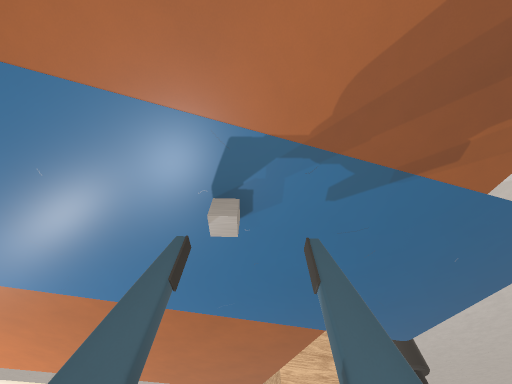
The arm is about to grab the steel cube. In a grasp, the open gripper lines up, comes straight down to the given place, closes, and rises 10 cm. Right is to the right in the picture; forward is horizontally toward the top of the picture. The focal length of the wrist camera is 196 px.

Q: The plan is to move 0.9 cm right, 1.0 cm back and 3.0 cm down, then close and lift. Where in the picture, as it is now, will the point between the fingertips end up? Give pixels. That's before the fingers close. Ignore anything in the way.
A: (259, 223)

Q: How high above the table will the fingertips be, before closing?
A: 0.8 cm

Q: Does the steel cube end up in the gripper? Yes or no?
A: No
